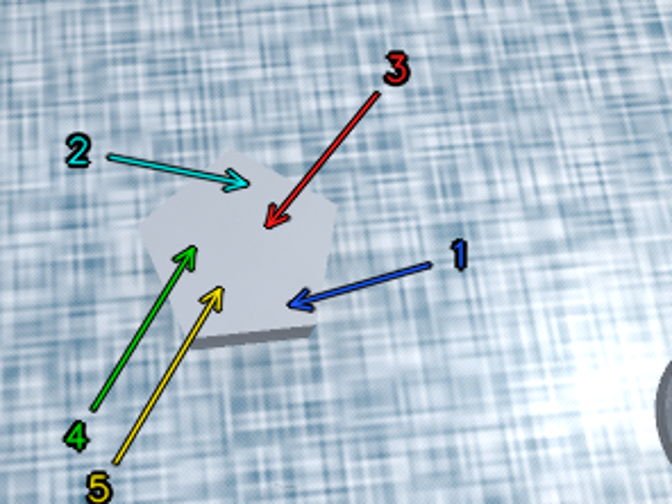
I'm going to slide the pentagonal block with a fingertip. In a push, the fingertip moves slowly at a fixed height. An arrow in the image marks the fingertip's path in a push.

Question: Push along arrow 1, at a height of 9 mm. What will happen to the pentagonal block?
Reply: It slides, and turns clockwise by about 10° (seen from above).
